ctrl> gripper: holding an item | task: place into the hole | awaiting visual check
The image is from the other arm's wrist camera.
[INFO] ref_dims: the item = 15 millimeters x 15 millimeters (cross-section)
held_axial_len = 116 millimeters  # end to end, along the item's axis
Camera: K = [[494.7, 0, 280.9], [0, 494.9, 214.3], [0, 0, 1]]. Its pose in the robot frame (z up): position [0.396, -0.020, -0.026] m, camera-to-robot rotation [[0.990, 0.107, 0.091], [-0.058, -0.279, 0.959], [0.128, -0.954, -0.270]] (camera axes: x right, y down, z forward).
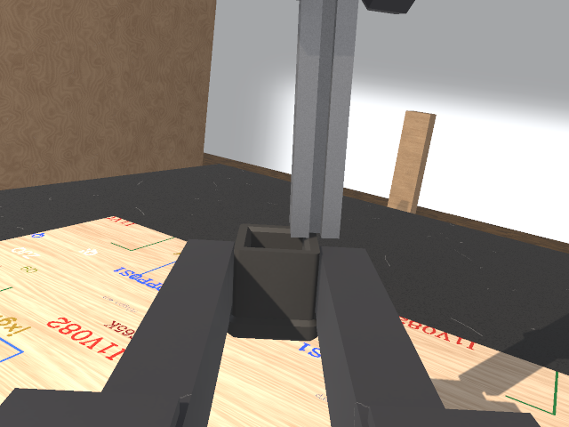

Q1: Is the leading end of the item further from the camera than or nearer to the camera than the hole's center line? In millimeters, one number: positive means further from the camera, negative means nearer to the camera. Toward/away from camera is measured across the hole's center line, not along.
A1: 8.9
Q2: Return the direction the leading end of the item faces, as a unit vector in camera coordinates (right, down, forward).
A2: [-0.04, 0.94, 0.34]
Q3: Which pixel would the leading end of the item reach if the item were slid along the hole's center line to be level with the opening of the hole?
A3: (313, 231)
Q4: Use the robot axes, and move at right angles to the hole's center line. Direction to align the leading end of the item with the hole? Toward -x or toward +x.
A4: -x
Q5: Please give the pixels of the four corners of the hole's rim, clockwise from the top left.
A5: (251, 227), (303, 230), (306, 248), (248, 245)
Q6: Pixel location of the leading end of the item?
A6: (313, 229)
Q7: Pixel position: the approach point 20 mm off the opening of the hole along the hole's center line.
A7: (281, 173)
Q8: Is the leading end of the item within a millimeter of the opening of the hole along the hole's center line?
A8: yes
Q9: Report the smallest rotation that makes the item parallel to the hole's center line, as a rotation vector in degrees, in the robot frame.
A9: [-3, 1, 0]
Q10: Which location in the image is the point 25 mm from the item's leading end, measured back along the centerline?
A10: (317, 153)
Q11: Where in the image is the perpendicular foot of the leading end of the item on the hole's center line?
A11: (277, 235)
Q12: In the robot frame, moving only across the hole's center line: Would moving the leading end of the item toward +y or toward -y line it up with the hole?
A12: -y
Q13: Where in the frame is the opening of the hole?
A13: (277, 237)
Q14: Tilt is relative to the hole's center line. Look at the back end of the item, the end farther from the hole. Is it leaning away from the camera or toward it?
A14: Toward it
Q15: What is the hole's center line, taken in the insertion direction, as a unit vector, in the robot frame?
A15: [0.07, 0.01, -1.00]
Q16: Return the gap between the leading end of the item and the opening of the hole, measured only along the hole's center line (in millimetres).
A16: 0.7
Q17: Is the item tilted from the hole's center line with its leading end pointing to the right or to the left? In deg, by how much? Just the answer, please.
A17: 1 deg right
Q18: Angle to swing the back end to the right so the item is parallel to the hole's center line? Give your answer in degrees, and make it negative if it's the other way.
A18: 1
